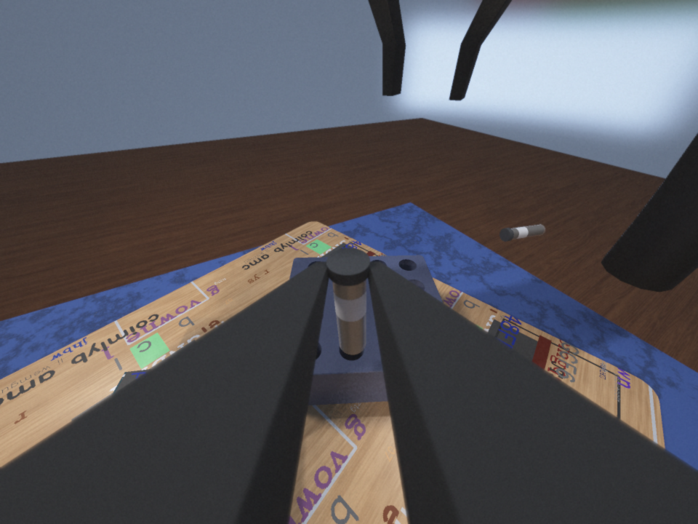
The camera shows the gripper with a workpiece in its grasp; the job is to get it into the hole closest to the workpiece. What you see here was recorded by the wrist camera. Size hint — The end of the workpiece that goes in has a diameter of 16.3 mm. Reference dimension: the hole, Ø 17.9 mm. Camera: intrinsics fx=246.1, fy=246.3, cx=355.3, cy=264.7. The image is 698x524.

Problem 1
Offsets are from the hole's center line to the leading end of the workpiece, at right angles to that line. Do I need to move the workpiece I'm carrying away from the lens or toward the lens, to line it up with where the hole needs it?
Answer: I need to move it away from the lens.
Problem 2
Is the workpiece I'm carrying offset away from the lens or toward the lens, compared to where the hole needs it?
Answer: It's offset toward the lens.
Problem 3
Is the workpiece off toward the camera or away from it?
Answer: toward
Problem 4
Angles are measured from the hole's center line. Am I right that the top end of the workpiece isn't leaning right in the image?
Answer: Yes
